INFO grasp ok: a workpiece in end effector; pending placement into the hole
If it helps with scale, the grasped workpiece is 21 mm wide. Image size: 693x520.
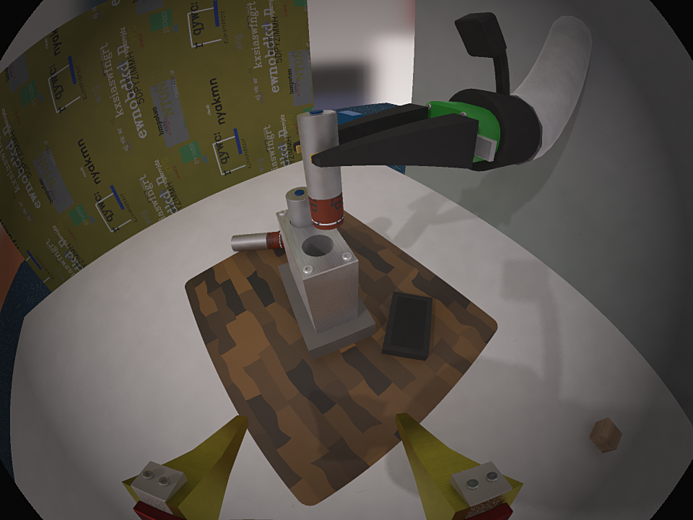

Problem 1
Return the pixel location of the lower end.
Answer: (328, 221)
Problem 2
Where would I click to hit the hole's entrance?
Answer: (317, 245)
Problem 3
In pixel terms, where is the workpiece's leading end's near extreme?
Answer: (329, 230)
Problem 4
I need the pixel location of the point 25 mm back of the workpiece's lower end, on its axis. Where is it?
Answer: (324, 186)
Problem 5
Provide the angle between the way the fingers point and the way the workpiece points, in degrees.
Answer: 90
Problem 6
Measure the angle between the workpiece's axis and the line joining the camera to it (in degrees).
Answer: 57
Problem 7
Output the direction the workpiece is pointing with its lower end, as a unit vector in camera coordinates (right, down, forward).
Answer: [0.05, 0.74, 0.67]
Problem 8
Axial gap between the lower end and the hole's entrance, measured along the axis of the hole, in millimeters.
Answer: 16.5 mm
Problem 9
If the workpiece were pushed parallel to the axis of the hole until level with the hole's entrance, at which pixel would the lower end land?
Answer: (330, 240)
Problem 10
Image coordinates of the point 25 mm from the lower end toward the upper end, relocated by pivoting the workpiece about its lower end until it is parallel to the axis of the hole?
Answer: (325, 188)
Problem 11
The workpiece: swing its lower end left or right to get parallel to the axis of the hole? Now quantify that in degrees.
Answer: 1° left
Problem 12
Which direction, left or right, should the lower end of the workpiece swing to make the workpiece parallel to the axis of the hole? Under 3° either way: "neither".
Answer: neither
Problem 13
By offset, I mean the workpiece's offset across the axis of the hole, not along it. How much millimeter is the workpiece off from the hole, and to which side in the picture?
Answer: 8.9 mm to the right
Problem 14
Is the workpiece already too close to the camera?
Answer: No
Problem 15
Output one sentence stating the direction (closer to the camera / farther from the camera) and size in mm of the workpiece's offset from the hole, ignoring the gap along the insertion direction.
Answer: The workpiece is 3.7 mm farther from the camera.
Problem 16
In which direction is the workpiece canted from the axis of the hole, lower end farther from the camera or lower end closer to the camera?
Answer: Closer
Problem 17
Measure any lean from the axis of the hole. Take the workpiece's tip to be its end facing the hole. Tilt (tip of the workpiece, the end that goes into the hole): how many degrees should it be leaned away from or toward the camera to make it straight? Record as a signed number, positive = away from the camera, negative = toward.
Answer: 4°
